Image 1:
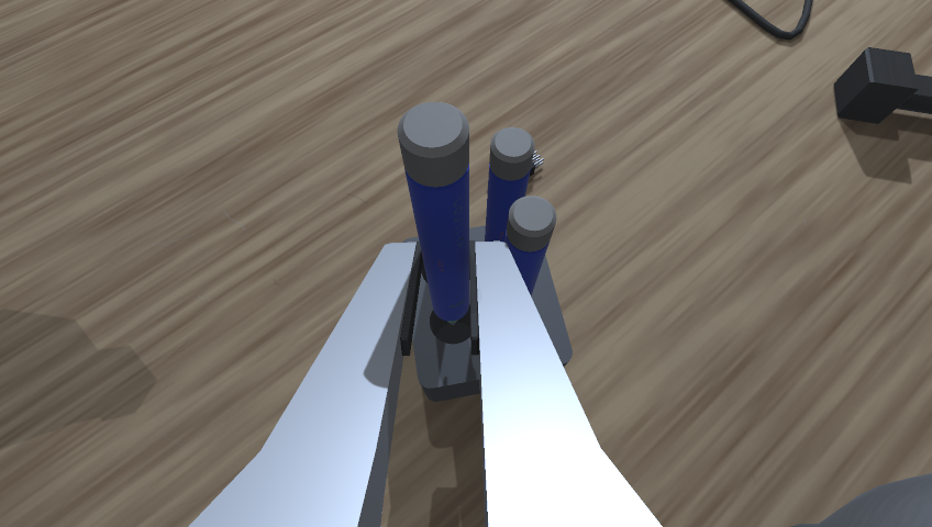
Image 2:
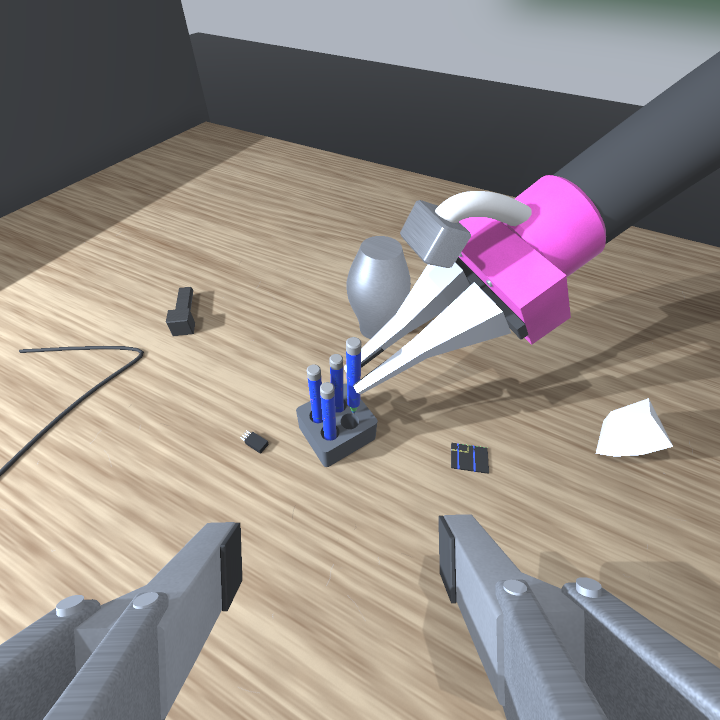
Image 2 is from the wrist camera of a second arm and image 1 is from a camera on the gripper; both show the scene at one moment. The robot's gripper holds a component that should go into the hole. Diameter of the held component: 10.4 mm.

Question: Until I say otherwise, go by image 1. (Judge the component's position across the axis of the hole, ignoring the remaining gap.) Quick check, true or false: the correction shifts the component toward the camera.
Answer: False
